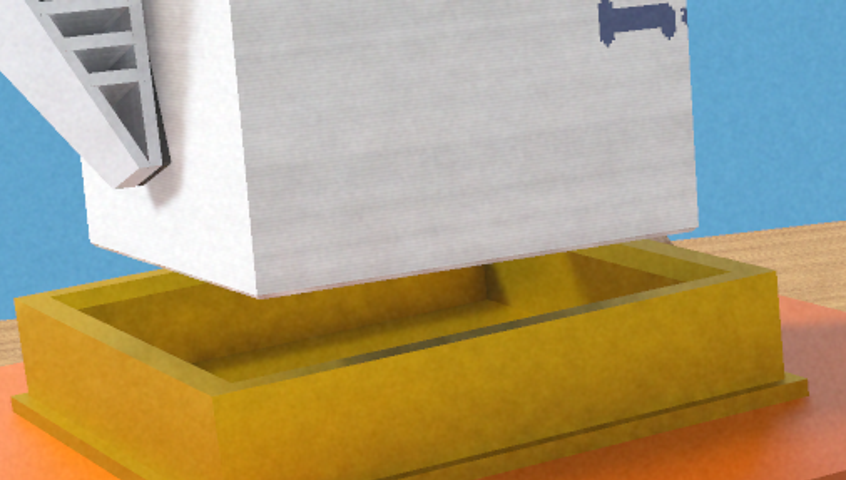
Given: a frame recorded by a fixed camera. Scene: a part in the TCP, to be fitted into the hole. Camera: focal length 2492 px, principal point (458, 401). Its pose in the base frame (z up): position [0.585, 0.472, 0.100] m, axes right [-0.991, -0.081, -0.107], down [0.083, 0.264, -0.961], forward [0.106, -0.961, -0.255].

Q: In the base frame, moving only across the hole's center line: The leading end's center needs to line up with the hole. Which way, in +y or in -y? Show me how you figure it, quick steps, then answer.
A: Move right ≈ -1.6 mm, along [-0.99, -0.14, 0.00]
Move away from the camera ≈ 15.1 mm, along [0.14, -0.99, 0.00]
y: -1.6 × -0.14 + 15.1 × -0.99 = -14.7 mm
Answer: -y
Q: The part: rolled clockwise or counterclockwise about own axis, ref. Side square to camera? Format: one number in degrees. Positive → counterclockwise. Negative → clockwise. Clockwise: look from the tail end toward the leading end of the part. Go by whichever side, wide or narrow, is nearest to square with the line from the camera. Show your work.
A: Across its leading end, its midline runs from (171, 270) to (577, 210)
Square to the camera, that would run from (158, 257) to (605, 221)
So it's rolled about 24° counterclockwise
Answer: 24
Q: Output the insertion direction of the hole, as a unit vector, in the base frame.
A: [0.00, 0.00, -1.00]
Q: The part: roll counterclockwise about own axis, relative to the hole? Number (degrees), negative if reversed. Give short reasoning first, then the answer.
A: Across its leading end, its midline runs from (171, 270) to (577, 210)
Matched to the hole, that would run from (171, 270) to (577, 210)
So it's rolled about 0°
Answer: 0
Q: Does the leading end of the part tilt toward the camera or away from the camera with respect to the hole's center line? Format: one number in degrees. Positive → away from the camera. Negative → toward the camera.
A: -2
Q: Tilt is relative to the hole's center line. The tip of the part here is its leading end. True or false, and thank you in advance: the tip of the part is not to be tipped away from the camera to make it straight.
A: False
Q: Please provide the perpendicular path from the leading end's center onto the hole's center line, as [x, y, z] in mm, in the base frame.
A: [3.6, -14.7, 0.0]
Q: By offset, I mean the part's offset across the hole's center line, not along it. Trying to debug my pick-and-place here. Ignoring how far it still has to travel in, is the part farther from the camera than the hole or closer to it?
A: Closer
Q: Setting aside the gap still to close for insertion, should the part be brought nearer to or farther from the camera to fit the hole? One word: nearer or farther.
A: farther
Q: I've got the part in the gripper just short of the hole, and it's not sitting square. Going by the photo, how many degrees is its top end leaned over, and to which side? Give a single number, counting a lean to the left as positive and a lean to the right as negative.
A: -2°
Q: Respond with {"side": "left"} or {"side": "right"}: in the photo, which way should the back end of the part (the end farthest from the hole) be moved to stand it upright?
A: {"side": "left"}
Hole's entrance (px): (374, 285)
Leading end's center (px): (382, 239)
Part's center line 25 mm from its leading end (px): (364, 31)
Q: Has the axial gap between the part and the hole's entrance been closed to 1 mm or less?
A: No
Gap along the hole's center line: 8.7 mm
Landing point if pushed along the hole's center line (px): (390, 308)
